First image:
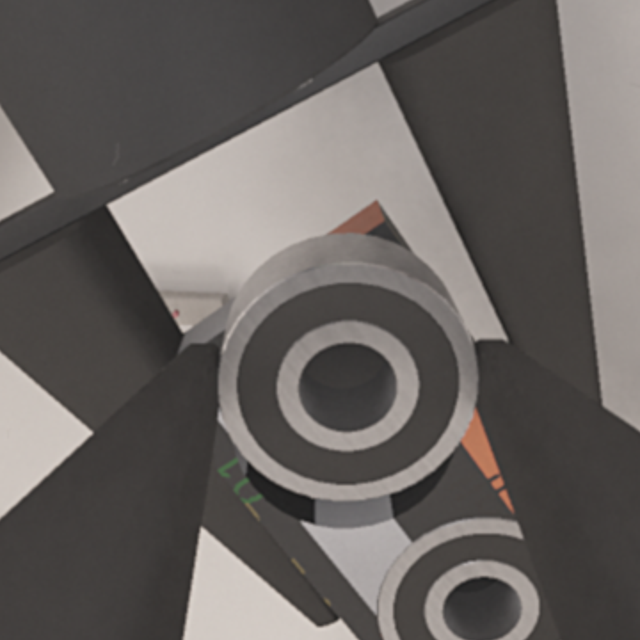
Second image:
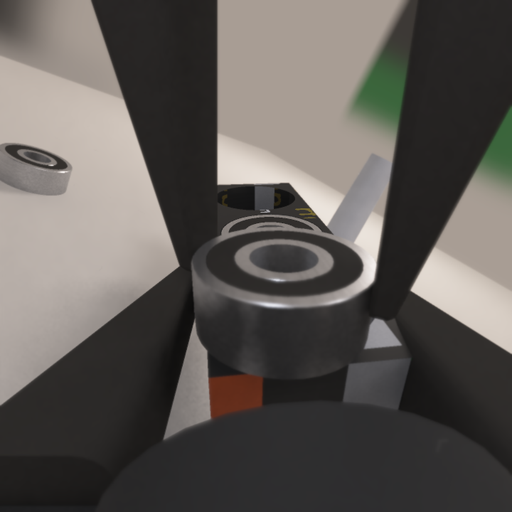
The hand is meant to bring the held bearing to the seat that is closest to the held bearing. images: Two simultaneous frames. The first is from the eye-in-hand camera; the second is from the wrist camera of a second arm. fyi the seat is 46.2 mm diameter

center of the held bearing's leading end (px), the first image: (342, 347)
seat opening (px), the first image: (344, 430)
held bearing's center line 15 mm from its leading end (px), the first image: (346, 380)
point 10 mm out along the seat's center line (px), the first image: (346, 453)
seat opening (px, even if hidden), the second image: (302, 295)
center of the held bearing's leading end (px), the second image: (280, 318)
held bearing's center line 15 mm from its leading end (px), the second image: (283, 269)
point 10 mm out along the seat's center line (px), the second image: (304, 267)
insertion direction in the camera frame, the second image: [-0.01, 0.90, 0.44]
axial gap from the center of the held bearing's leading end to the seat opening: 4 mm
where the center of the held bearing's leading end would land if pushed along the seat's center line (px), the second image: (280, 329)
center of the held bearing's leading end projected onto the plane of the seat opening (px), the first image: (342, 341)

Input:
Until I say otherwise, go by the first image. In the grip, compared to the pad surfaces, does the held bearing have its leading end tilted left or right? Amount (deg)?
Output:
0°

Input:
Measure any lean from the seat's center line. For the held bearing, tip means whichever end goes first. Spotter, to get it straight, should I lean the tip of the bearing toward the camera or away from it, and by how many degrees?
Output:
Away from the camera, 2°

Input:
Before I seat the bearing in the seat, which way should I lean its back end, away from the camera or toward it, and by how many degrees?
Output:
Toward the camera, by 2 degrees.

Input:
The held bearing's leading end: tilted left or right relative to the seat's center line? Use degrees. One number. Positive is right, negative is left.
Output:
-1

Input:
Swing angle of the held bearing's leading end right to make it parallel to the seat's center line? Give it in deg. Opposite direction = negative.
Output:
1

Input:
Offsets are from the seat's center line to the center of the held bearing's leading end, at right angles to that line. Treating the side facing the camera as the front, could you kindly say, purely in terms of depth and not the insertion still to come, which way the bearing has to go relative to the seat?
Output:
Toward the back

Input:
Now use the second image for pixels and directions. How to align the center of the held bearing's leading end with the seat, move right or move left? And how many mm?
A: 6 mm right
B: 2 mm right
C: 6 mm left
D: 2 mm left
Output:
A

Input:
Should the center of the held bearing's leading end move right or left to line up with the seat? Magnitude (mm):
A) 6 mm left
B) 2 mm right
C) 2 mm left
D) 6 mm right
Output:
D
